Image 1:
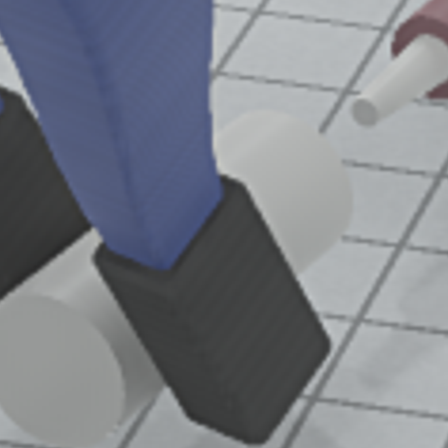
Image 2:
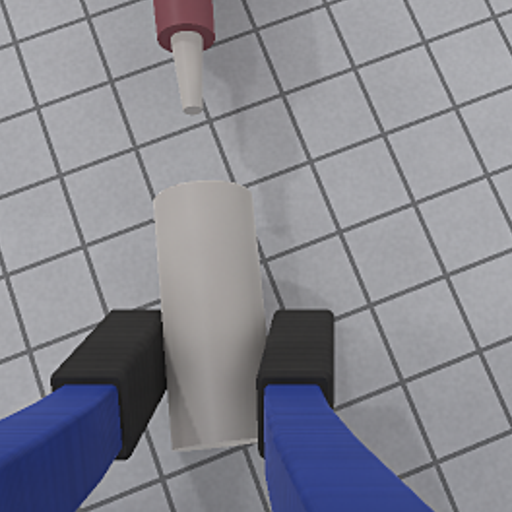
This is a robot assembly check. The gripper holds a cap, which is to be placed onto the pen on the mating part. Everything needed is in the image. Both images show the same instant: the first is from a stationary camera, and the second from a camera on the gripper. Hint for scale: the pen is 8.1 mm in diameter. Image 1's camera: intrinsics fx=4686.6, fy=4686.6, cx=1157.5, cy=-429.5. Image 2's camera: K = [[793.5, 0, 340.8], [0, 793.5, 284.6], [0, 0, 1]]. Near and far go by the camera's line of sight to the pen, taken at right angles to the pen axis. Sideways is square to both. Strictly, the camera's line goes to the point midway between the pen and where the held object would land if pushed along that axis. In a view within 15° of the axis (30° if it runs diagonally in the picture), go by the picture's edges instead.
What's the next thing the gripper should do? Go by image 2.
It's lined up and straight, so slide it straight on.

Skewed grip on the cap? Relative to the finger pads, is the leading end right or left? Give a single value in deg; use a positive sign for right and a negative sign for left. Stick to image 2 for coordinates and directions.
-7.1
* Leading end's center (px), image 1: (285, 181)
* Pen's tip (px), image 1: (364, 112)
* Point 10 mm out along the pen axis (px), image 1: (293, 170)
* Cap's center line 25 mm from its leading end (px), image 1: (90, 339)
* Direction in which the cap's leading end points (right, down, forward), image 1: [0.38, -0.33, 0.86]
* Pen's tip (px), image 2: (192, 110)
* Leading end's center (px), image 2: (203, 197)
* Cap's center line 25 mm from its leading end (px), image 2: (221, 402)
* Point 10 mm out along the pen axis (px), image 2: (199, 185)
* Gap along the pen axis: 11.6 mm
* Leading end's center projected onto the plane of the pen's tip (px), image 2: (195, 110)
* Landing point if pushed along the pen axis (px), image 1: (367, 115)

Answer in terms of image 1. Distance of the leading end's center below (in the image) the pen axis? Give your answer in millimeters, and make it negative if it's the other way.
0.3
